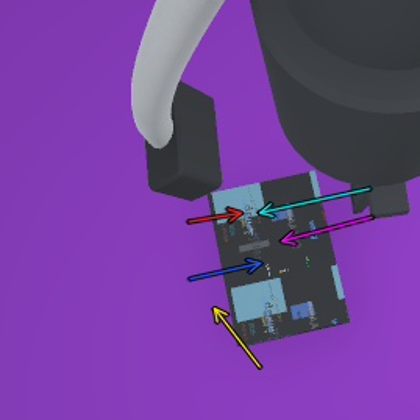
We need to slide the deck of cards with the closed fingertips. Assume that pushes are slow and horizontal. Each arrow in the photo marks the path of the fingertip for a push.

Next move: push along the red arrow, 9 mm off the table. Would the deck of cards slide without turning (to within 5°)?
No
